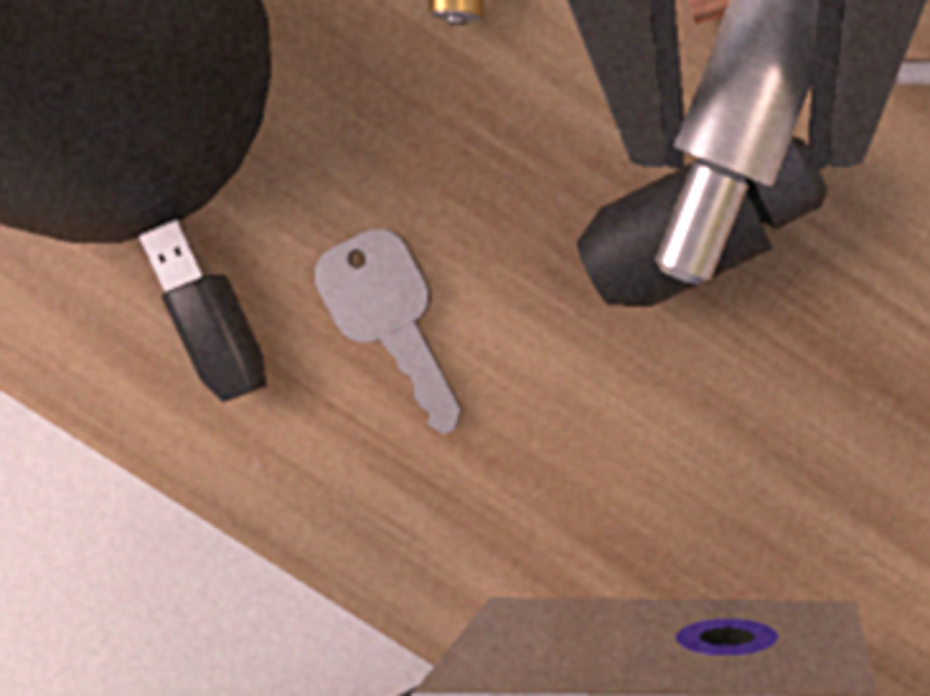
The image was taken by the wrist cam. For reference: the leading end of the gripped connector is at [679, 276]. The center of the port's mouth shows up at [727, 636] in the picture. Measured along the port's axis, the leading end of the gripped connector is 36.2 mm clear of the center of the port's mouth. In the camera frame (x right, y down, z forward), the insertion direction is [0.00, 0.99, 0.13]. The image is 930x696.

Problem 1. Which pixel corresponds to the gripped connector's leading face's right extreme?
[698, 283]
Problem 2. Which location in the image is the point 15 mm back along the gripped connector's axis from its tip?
[738, 125]
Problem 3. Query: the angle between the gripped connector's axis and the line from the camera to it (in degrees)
85
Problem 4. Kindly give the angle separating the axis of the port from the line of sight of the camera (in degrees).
69
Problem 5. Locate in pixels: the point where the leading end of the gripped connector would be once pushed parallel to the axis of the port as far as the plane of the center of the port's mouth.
[682, 644]
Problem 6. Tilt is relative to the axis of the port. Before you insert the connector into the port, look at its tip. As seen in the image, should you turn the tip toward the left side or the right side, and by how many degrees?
The right side, 22 degrees
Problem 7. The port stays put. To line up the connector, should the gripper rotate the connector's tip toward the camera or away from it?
Rotate the tip 3° toward the camera.
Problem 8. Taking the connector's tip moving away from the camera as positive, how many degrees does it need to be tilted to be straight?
-3°
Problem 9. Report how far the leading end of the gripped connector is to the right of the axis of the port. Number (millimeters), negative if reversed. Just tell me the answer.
-4.4
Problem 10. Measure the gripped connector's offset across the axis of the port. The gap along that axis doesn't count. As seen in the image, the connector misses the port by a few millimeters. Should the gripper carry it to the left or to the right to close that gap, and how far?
To the right, 4.4 mm
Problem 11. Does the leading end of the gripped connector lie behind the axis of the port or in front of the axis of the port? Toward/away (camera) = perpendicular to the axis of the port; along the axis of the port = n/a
In front
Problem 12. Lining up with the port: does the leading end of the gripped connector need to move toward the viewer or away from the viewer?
Away
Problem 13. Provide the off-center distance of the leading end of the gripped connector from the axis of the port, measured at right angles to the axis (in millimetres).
4.8
